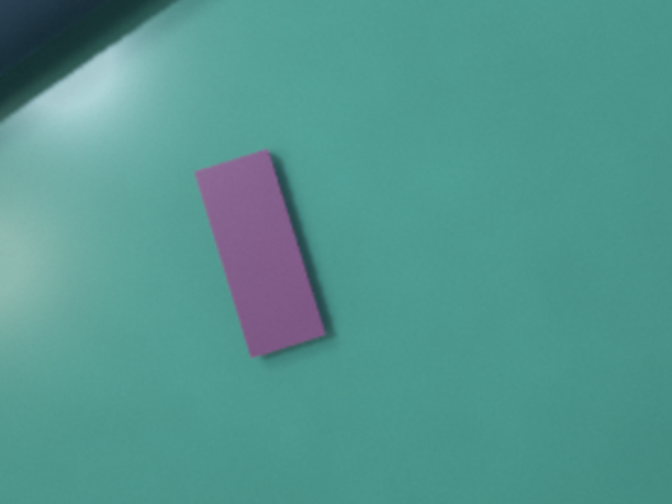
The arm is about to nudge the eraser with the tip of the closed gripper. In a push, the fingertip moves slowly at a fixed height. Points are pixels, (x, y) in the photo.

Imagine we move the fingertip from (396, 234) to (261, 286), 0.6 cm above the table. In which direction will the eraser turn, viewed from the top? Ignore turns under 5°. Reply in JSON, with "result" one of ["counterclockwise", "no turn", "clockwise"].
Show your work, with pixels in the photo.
In the photo, it goes mostly left.
The center of mass is at (260, 251).
The push's line passes below the center of mass.
Pushing left, below the center of mass, turns it clockwise.
Answer: {"result": "clockwise"}
